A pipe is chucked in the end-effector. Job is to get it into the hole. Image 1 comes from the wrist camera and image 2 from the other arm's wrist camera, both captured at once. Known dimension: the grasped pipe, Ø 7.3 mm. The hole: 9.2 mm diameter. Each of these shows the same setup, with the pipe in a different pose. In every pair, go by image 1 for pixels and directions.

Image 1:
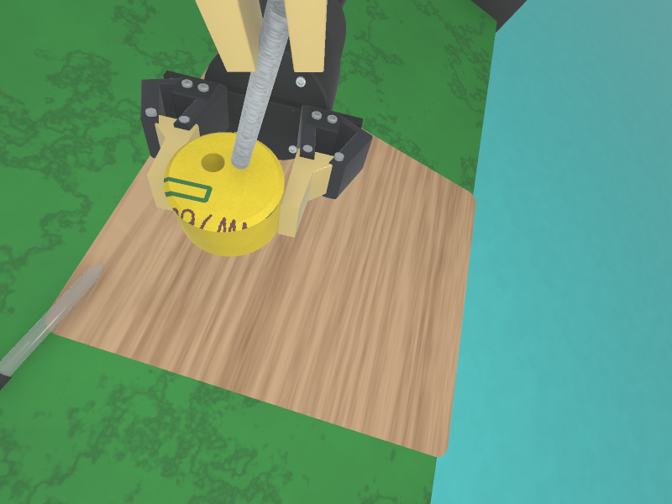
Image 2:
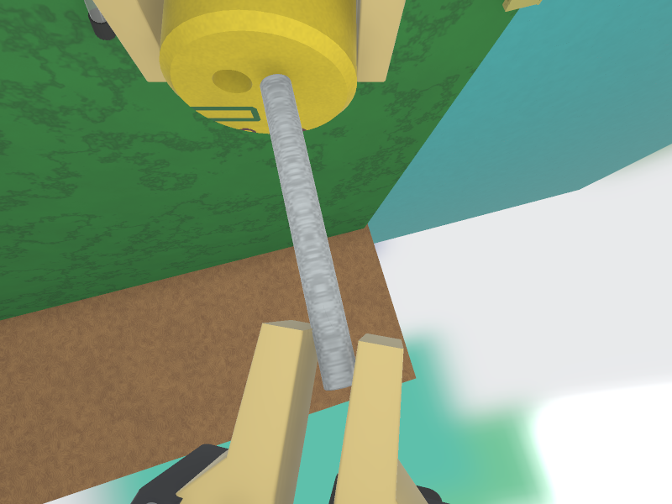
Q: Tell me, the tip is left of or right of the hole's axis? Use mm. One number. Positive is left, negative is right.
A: -11
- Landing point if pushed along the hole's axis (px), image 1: (240, 164)
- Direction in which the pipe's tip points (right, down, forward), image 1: [-0.37, 0.35, 0.86]
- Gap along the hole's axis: 2 mm

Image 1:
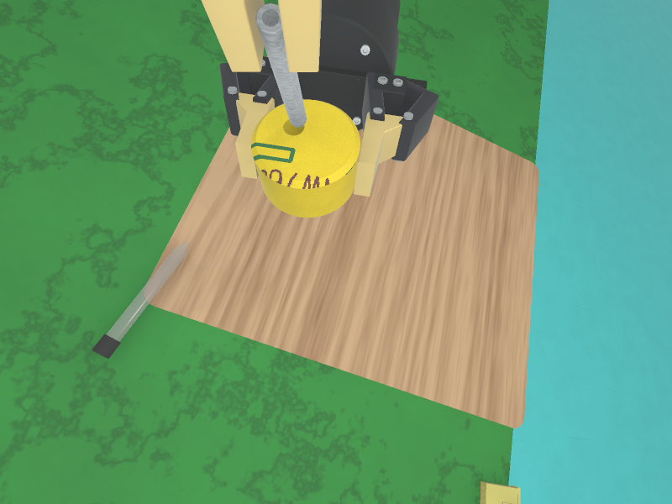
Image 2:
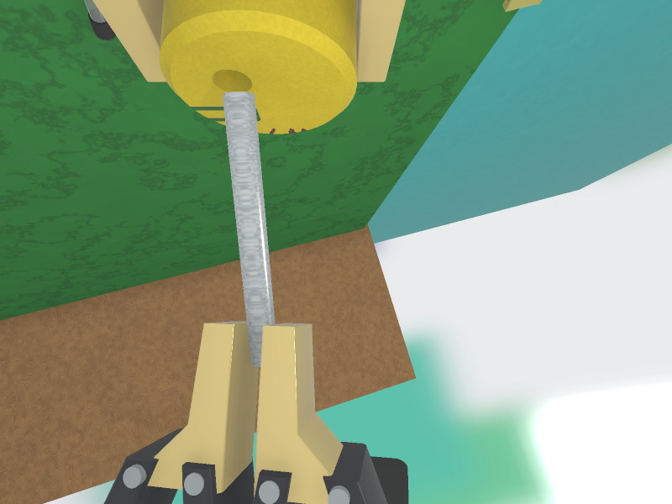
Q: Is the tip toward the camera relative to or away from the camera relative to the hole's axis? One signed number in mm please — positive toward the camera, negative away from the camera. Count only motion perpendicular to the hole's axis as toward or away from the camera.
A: -1
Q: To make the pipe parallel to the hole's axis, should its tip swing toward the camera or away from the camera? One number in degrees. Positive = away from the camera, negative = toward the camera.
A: -21
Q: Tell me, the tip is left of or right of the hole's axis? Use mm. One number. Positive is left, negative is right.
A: -2
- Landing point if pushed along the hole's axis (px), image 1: (298, 125)
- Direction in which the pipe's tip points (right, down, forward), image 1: [0.00, 0.00, 1.00]
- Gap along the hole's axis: 4 mm

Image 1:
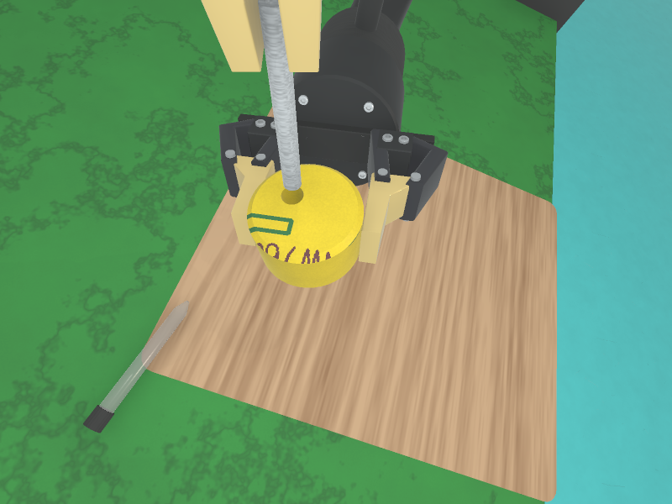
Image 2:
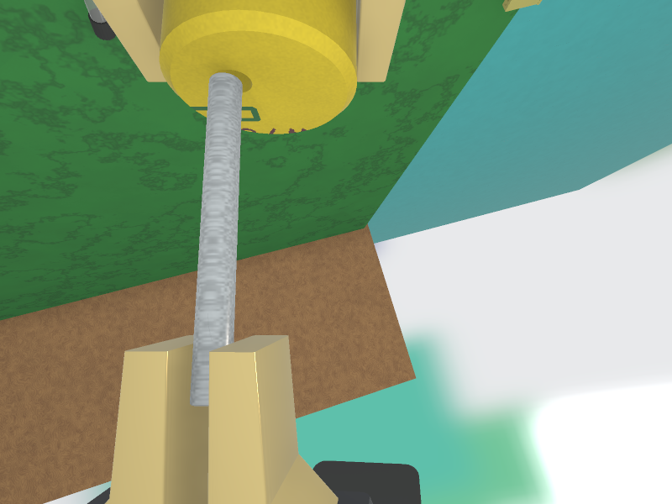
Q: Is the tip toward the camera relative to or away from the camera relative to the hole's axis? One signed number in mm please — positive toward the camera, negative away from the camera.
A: -3
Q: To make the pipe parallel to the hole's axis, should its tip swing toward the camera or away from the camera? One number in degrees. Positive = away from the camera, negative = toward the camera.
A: 4
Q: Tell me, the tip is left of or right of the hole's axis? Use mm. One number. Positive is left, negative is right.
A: -1
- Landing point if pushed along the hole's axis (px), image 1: (293, 188)
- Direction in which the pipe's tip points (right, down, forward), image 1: [-0.03, 0.51, 0.86]
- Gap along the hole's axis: 3 mm

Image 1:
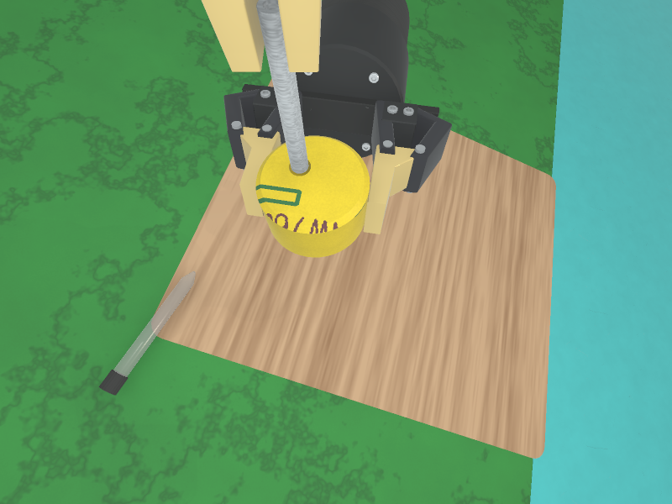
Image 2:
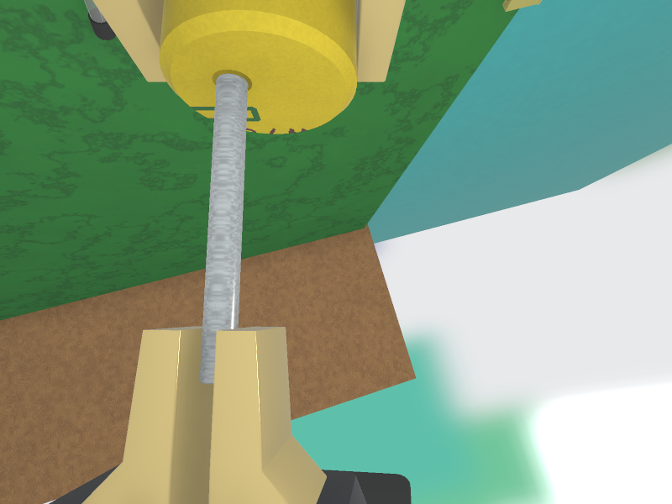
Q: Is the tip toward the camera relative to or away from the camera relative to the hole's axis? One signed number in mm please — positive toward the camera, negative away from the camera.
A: 0
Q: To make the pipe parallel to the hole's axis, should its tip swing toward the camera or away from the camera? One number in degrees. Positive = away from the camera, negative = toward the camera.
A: 0
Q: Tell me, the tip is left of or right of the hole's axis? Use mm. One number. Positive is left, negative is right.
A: 0
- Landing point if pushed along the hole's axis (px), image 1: (299, 166)
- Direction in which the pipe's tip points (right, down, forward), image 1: [0.01, 0.37, 0.93]
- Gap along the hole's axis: 0 mm
